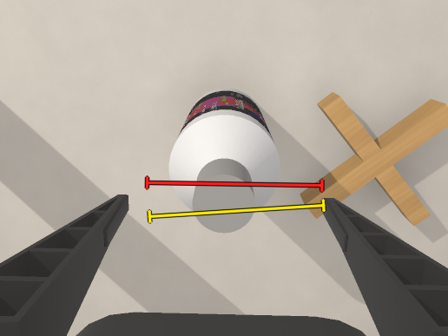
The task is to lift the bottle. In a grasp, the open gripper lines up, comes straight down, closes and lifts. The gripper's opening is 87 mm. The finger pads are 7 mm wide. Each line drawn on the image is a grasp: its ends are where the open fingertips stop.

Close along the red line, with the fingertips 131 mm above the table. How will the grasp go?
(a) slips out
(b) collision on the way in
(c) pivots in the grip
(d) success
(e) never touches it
d
